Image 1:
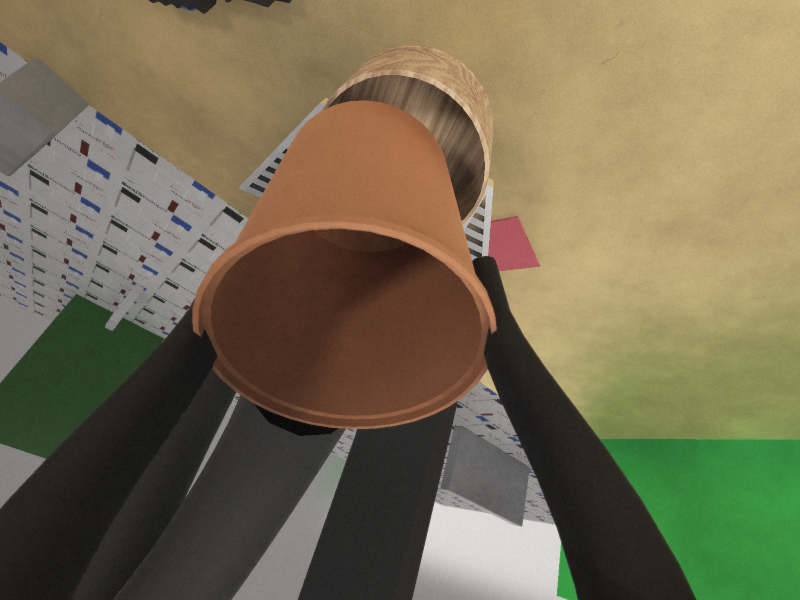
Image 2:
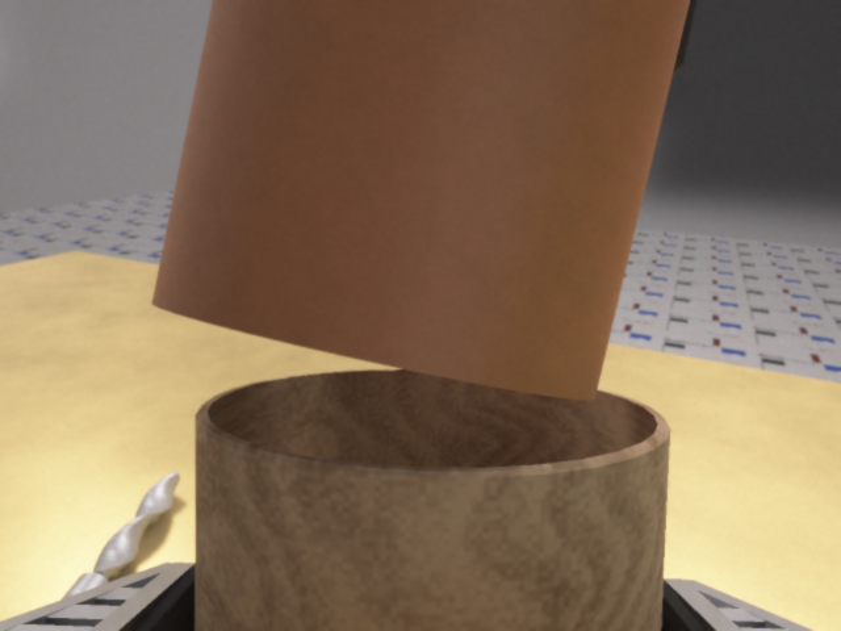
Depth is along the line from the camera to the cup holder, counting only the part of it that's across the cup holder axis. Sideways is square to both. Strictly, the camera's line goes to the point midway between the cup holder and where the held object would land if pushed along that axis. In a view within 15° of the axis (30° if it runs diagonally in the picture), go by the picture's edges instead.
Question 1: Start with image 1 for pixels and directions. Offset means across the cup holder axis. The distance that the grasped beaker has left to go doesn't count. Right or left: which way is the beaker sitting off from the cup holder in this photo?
left
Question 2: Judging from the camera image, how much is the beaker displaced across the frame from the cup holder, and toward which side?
5.8 mm toward the left
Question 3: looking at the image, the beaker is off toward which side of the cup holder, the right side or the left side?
the left side
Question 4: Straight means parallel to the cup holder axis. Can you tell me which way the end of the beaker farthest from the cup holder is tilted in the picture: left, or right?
Right
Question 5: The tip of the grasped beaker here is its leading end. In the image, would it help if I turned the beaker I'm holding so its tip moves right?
Yes
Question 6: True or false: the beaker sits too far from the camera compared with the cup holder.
True
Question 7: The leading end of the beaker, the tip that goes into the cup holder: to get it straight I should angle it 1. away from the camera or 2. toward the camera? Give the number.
2
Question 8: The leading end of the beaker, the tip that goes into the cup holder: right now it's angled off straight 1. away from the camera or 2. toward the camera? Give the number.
1
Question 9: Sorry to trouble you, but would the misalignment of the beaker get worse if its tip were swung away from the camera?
Yes
